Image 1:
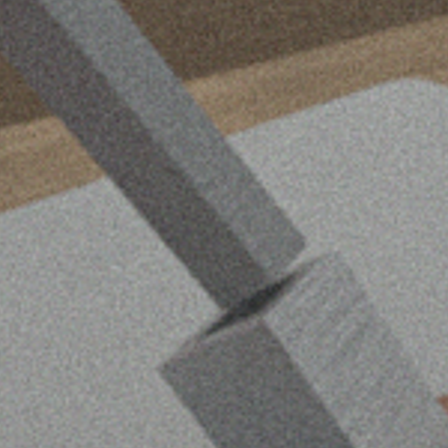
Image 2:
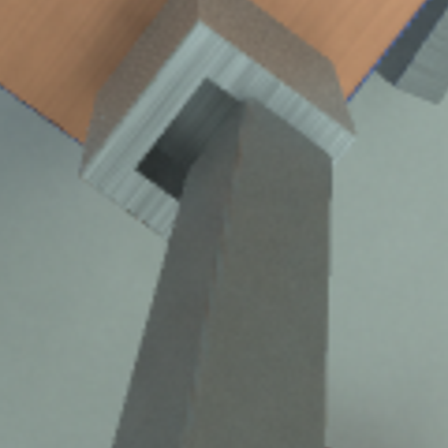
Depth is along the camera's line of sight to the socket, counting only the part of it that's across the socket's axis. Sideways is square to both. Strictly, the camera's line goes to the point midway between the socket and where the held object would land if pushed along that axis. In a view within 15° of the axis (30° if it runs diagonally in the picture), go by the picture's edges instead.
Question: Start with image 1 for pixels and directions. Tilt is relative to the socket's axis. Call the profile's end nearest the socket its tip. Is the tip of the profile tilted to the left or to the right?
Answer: The tip is tilted to the right.

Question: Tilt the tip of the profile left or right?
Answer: Left

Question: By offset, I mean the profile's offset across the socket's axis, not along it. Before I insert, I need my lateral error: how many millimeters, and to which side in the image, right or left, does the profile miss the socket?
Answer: 5.8 mm, right

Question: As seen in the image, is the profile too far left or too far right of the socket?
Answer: Too far right

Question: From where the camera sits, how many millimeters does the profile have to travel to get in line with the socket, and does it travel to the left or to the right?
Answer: 5.8 mm, to the left
